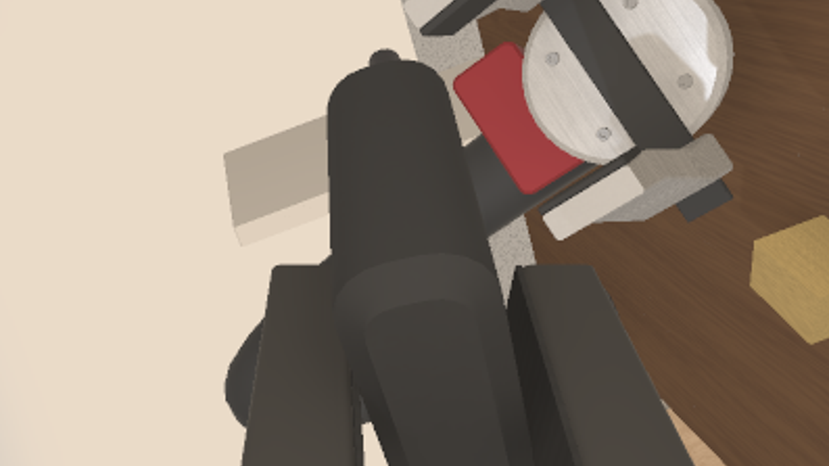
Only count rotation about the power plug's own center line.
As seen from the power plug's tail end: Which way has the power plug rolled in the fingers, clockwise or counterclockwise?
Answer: counterclockwise
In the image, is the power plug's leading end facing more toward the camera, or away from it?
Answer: away
